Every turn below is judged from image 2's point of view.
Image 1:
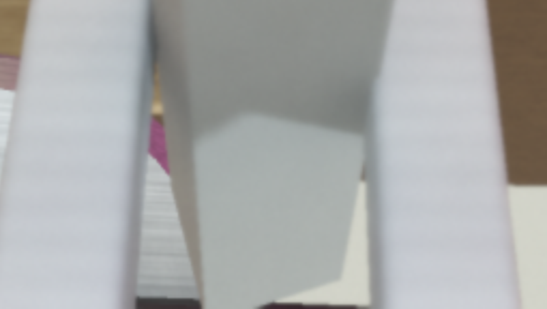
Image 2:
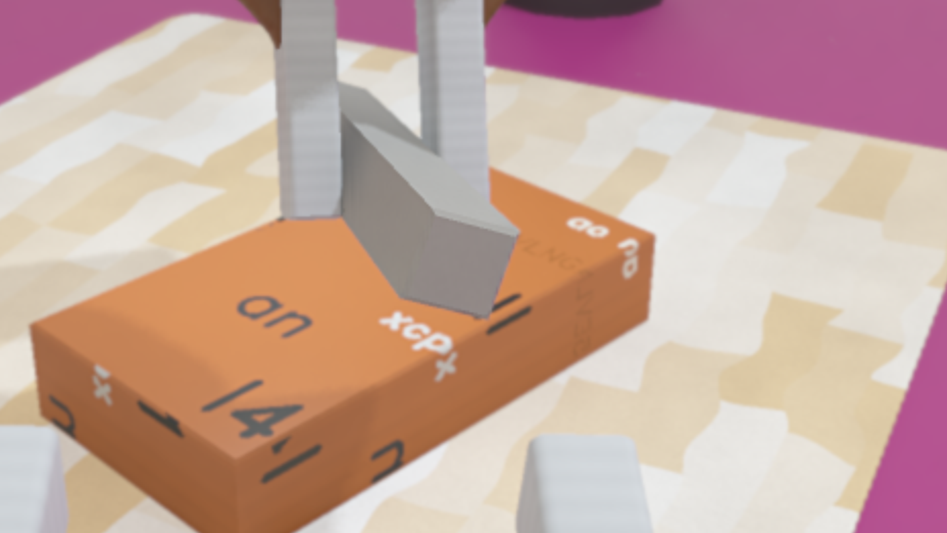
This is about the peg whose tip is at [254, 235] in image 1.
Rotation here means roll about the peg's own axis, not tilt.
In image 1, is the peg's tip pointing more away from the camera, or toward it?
Away
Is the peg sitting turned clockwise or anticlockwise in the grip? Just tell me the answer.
Clockwise
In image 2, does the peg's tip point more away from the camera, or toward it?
Toward
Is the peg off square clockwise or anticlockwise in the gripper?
Clockwise
